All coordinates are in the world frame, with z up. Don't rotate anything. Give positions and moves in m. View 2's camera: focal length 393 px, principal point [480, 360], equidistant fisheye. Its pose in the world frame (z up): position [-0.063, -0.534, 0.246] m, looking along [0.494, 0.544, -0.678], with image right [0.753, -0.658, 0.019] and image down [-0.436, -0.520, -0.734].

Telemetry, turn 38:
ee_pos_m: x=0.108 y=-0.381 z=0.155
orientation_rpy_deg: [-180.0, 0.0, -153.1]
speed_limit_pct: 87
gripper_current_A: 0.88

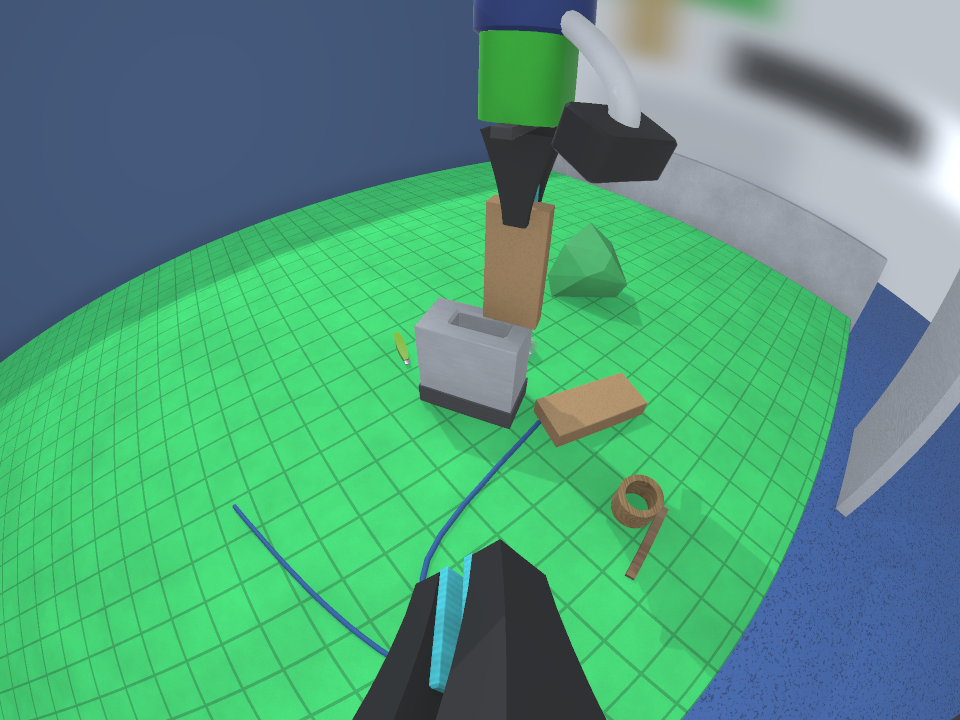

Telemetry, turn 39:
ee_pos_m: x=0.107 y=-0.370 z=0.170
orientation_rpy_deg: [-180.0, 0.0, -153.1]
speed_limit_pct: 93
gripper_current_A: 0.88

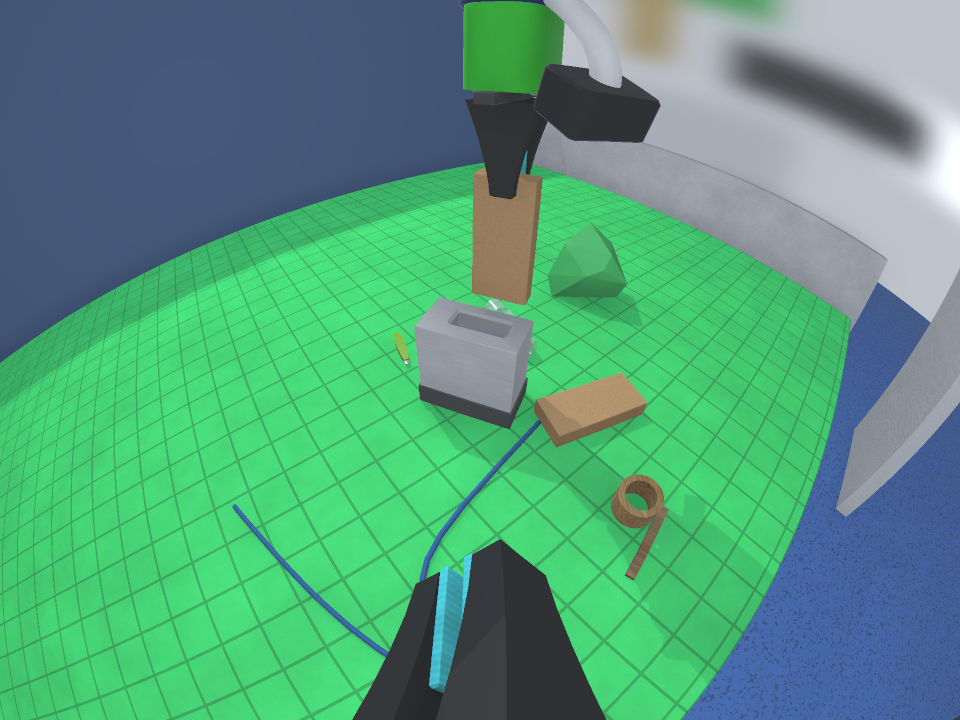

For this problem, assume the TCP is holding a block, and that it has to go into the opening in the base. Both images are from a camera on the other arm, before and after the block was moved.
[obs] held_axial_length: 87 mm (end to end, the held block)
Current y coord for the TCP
-0.370 m

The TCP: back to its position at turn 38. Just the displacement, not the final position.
x=0.001 y=-0.011 z=-0.015

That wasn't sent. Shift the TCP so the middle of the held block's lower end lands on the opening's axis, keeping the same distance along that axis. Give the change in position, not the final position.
x=-0.020 y=-0.001 z=0.000
